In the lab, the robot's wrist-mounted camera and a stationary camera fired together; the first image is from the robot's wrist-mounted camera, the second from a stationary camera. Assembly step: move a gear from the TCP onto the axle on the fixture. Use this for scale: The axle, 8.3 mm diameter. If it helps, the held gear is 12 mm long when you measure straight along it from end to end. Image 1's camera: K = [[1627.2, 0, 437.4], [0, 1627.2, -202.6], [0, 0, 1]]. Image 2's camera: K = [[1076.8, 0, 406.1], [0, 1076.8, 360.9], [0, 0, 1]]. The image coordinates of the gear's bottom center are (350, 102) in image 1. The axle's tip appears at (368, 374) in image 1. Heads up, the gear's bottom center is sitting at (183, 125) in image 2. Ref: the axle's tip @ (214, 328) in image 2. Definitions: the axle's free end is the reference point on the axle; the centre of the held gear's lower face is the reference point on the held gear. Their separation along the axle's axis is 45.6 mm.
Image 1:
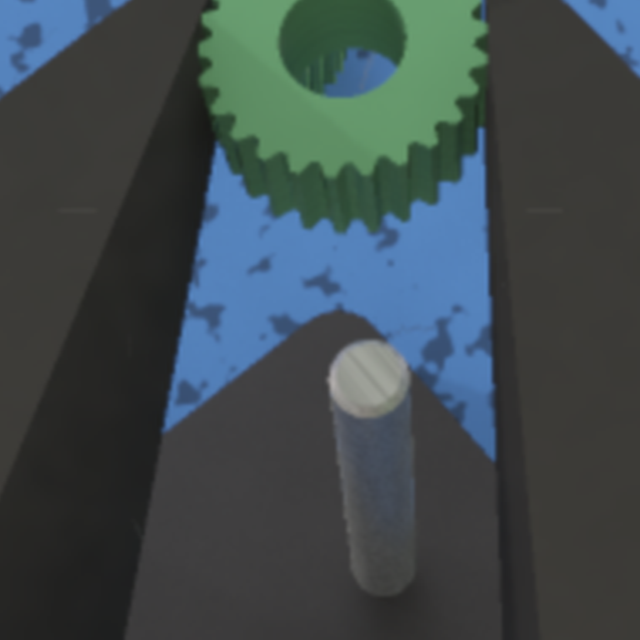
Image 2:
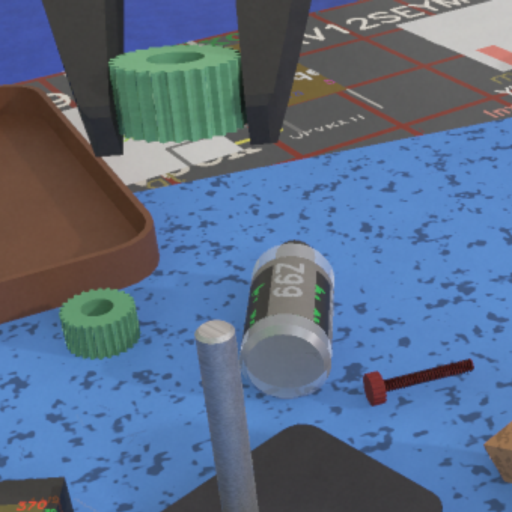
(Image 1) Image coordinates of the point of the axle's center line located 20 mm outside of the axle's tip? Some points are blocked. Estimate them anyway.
(361, 283)
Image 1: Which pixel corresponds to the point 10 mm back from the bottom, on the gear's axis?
(343, 48)
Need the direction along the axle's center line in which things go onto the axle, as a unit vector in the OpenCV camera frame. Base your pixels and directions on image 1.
[0.00, 0.69, 0.73]
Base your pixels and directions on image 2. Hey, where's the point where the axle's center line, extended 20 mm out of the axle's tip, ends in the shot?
(202, 243)
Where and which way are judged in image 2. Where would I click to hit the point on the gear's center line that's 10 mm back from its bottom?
(176, 68)
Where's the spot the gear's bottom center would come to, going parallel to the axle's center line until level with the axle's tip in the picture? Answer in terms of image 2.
(214, 337)
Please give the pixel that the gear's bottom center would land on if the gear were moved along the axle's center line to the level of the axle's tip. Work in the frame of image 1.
(370, 344)
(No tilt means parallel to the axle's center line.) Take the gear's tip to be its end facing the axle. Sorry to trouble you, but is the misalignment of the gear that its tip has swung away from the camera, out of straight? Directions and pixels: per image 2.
No
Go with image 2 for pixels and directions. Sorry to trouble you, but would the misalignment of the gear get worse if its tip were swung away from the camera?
No
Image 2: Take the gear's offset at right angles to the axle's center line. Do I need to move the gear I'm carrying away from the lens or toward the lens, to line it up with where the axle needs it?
I need to move it away from the lens.
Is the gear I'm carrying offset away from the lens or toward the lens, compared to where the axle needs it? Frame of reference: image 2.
It's offset toward the lens.
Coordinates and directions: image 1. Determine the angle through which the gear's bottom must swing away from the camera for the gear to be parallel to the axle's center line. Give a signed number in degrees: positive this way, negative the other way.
-8
